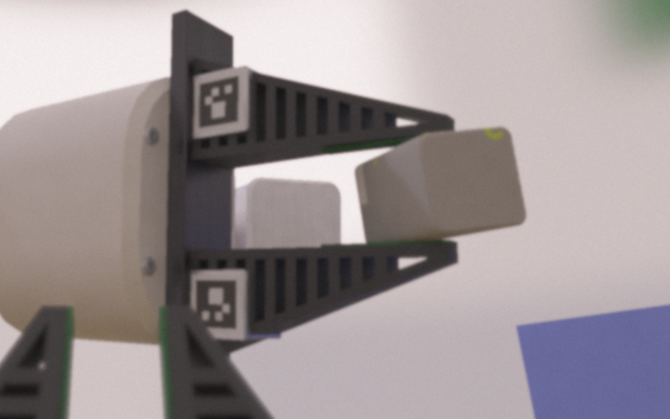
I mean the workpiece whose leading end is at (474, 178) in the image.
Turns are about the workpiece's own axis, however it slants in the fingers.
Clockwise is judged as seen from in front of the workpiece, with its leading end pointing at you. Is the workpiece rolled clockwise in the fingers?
No
